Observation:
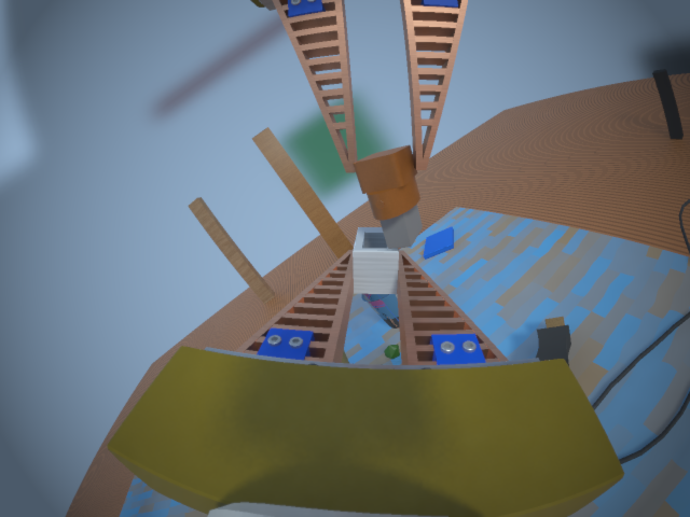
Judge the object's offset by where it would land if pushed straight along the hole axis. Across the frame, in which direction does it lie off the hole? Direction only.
right
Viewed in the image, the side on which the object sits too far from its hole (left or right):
Right
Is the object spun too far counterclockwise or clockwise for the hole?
Clockwise
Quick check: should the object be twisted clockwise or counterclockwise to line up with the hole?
counterclockwise
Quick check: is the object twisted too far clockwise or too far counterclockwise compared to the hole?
clockwise
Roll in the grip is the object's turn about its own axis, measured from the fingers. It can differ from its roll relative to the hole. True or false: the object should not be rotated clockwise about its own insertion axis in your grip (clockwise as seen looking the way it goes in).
True
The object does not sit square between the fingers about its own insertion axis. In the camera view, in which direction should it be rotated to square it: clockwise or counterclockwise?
Counterclockwise
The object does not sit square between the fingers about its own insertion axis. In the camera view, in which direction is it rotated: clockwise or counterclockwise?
Clockwise
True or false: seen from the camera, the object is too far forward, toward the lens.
True
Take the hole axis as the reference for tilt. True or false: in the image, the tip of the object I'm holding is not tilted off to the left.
True
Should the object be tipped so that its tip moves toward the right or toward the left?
Its tip should move toward the left.
